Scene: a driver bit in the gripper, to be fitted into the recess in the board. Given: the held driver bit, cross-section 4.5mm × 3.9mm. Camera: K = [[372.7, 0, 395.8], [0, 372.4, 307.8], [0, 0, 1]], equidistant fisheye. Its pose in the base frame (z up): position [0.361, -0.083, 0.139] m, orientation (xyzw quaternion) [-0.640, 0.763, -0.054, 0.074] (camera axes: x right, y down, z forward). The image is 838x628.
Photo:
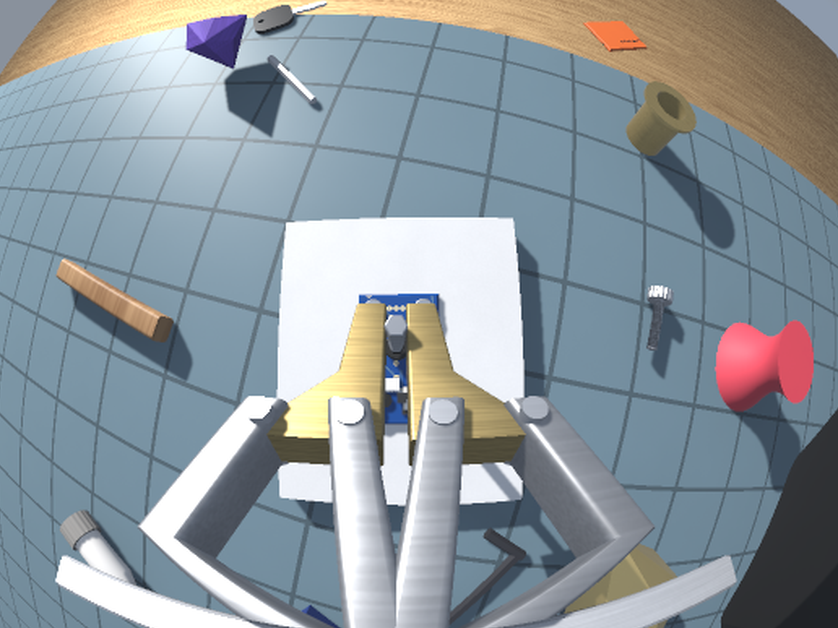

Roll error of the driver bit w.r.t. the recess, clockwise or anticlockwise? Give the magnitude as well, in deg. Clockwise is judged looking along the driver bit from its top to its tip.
Unclear from this view: probably between 17° clockwise and 11° anticlockwise. A closer look or another angle would help.
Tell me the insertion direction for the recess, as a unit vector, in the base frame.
[0.00, 0.00, -1.00]
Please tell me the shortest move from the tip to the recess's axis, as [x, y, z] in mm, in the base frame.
[0.0, -0.1, 0.0]
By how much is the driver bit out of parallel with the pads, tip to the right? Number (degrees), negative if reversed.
0
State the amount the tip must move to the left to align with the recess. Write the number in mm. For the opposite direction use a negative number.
-0.1
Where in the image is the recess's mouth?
(396, 346)
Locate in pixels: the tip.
(396, 346)
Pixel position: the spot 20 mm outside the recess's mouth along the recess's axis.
(393, 341)
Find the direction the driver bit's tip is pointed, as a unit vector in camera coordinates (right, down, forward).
[0.00, 0.18, 0.98]
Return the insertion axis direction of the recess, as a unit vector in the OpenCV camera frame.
[0.04, 0.18, 0.98]
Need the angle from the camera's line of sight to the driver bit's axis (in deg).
4
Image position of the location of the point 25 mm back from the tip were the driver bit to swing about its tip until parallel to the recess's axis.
(391, 338)
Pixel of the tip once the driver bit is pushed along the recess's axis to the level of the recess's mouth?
(396, 346)
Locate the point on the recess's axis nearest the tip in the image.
(396, 346)
